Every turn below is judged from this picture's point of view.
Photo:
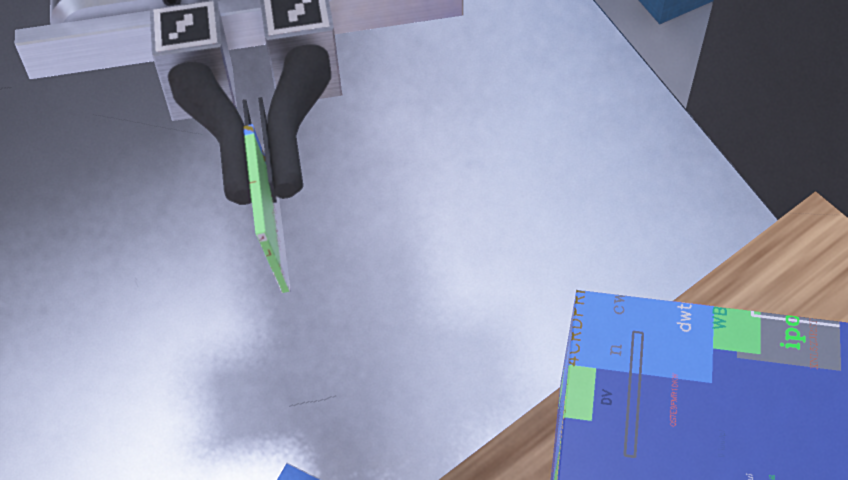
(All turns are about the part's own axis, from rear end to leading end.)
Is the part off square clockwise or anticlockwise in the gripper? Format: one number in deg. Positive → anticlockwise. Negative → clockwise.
6
